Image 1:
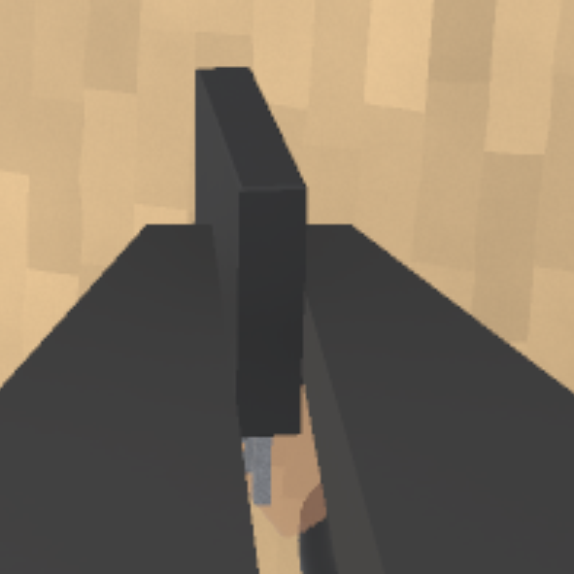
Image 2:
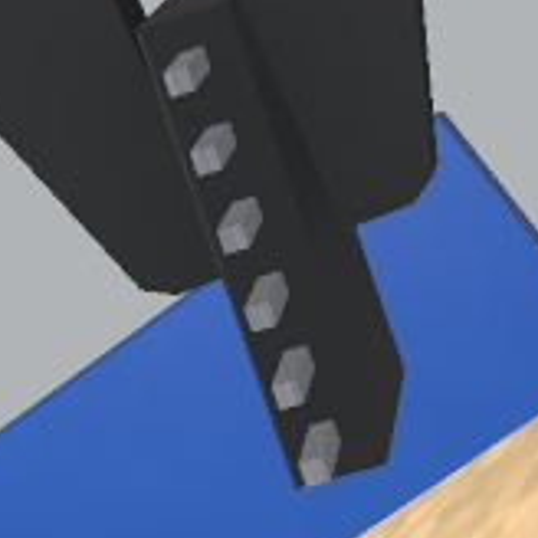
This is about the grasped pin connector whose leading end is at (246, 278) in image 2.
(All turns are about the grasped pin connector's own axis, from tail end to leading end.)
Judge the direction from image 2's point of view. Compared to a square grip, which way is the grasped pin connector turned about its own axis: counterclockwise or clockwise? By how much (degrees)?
5° clockwise
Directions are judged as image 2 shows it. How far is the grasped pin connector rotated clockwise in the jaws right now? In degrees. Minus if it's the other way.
5
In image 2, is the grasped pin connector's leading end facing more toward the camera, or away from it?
toward
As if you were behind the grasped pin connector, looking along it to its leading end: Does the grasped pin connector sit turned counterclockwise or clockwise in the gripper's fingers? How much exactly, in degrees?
5° counterclockwise
